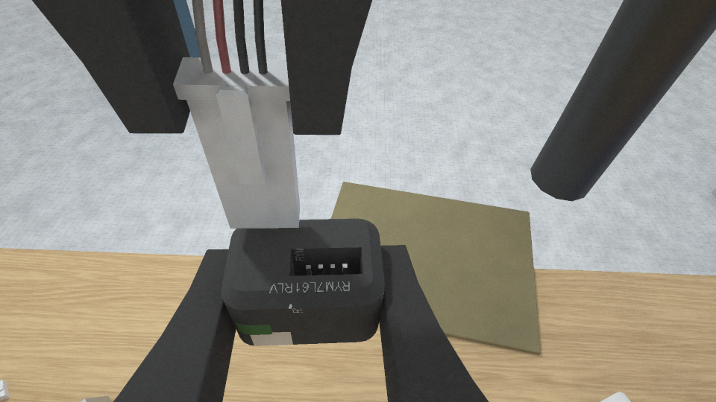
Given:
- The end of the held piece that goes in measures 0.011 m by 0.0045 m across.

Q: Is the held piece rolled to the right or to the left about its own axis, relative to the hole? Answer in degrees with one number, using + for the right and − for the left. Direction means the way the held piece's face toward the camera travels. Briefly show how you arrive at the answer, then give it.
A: Across its tip, its midline runs from [232, 218] to [299, 217]
Matched to the hole, that would run from [232, 218] to [299, 217]
So it's rolled about 0°
Answer: 0
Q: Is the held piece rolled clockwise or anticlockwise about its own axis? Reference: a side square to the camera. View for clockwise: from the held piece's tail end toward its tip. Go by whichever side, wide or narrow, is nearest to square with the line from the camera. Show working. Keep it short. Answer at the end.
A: Across its tip, its midline runs from [232, 218] to [299, 217]
Square to the camera, that would run from [232, 224] to [298, 211]
So it's rolled about 14° clockwise
Answer: Clockwise
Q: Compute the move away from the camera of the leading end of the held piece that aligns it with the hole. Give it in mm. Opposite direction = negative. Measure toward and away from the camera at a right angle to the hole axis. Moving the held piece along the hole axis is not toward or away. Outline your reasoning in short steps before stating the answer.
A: Tip at [266, 217], hole at [326, 261]
Gap along the axis ≈ 2.9 mm
Pushed straight in, it lands at [268, 228]
Its miss has a component of 40.9 px further from the camera
Scale that way ≈ 4.88 px/mm
Offset = 40.9 / 4.88 = 8.4 mm
Answer: -8.4
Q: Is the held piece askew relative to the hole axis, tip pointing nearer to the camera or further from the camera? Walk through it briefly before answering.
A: If it were straight, the held piece would be seen about 40° from end-on
It's seen about 36° from end-on
Its tail end leans 40 - 36 = 4° nearer to the camera, so its tip points further from the camera
Answer: Further
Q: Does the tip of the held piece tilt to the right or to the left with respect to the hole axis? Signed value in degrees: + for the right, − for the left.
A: -1
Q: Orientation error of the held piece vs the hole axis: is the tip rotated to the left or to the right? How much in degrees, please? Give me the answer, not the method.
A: 1° left
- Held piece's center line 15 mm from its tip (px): [253, 154]
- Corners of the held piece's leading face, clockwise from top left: [234, 207], [300, 206], [299, 228], [230, 229]
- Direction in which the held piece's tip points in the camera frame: [-0.06, 0.61, 0.79]
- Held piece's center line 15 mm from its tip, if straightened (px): [251, 149]
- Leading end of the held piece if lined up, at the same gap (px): [326, 251]
